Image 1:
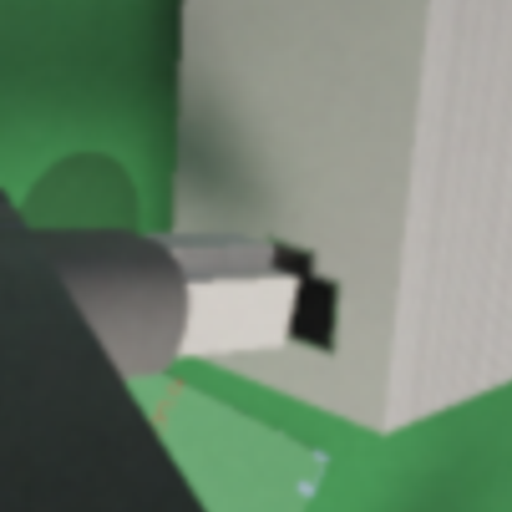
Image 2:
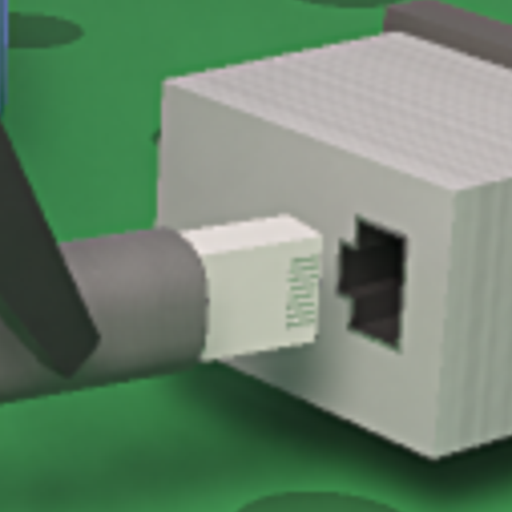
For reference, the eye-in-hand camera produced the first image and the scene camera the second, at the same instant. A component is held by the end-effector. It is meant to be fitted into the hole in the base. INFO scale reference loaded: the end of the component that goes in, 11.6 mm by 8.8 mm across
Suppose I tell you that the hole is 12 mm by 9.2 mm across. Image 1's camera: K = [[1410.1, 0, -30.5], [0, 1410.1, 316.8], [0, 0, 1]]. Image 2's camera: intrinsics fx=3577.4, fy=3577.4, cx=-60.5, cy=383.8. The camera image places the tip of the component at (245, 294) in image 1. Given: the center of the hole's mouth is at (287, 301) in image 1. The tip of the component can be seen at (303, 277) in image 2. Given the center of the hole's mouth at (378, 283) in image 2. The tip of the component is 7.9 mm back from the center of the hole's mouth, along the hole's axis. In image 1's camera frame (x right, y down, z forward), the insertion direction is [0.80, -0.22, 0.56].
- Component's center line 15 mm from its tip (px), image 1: (133, 301)
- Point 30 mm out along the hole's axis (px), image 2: (158, 341)
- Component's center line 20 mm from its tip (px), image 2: (135, 305)
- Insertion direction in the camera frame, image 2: [0.79, -0.21, 0.57]
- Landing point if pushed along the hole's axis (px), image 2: (359, 263)
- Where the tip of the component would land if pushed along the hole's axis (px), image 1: (299, 277)

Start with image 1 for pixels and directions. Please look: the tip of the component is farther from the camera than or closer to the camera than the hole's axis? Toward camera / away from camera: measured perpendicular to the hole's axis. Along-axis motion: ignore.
Closer

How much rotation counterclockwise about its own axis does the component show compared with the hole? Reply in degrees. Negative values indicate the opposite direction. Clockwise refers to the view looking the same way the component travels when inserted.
-1

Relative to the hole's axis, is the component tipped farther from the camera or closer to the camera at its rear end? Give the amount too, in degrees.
5 degrees closer

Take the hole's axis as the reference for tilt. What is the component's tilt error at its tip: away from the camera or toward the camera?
The tip is off by 5° away from the camera.

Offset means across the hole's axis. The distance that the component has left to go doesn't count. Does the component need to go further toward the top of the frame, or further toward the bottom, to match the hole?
Further toward the bottom

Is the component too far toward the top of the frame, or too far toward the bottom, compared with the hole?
Too far toward the top

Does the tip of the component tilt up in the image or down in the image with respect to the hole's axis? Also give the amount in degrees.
9 degrees down

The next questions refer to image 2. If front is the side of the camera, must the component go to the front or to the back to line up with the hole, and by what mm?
To the front, 2 mm.

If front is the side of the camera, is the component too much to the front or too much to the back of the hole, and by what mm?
Too much to the back, 2 mm.
